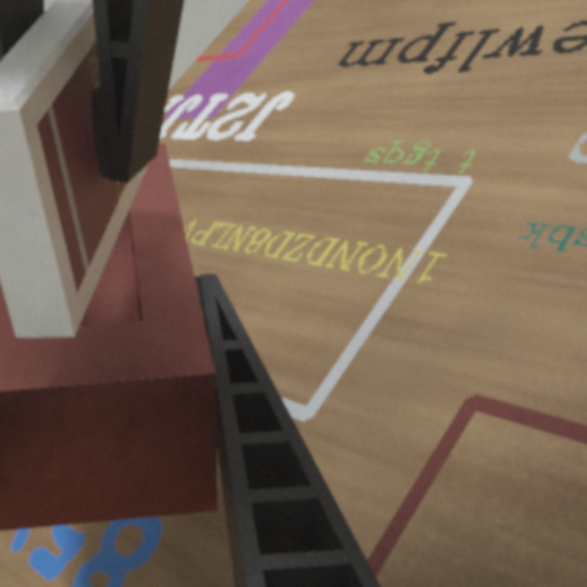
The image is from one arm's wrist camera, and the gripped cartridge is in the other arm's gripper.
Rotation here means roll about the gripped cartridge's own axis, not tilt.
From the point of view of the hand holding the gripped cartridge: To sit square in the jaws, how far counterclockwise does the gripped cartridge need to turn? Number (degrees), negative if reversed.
-14
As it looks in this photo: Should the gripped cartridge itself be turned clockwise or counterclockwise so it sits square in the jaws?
clockwise
